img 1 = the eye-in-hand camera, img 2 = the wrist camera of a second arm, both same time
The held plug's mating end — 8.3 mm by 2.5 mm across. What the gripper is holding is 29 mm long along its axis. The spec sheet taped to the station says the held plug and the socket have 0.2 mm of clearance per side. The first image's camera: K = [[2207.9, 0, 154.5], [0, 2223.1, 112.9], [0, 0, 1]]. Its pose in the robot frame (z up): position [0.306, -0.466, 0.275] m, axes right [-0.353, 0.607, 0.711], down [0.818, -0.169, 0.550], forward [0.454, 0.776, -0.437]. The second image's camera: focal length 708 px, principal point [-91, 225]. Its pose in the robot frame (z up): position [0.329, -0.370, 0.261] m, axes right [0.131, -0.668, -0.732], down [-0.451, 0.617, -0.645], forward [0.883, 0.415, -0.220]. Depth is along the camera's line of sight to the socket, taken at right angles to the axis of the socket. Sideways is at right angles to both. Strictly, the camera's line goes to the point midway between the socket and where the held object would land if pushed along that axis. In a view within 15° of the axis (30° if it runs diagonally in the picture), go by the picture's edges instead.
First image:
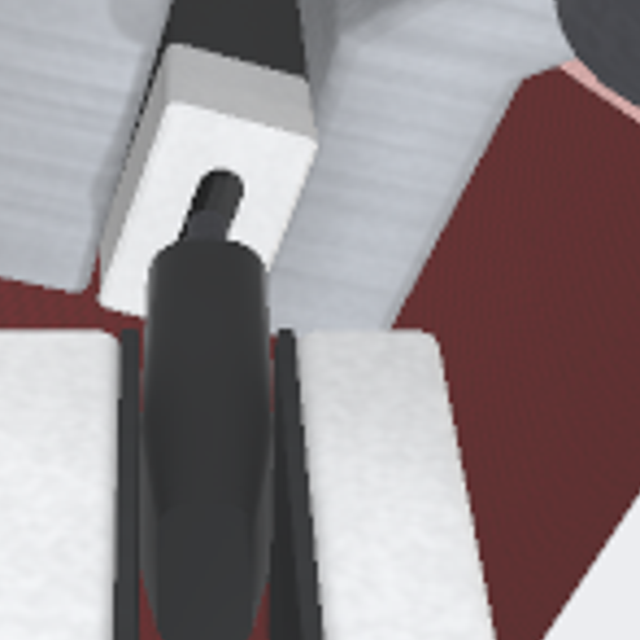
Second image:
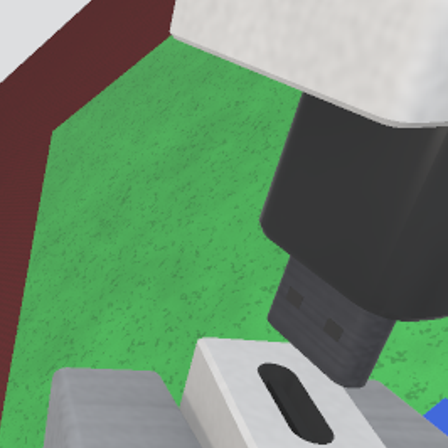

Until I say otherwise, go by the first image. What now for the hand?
Twist the held plug 17 degrees clockwise, as seen from its back end. Then push it straight in.

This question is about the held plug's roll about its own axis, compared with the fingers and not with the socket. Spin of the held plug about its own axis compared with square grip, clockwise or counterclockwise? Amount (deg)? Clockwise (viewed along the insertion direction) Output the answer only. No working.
0 degrees
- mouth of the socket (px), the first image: [206, 228]
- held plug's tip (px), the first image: [206, 268]
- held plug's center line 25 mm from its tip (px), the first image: [205, 532]
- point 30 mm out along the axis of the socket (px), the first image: [218, 552]
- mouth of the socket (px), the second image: [293, 400]
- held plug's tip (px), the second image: [312, 350]
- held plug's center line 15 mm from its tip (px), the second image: [397, 151]
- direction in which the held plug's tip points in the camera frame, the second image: [-0.06, 0.87, 0.48]
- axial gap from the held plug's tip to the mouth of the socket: 4.5 mm
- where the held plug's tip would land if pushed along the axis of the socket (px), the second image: [294, 400]
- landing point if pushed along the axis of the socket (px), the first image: [205, 228]
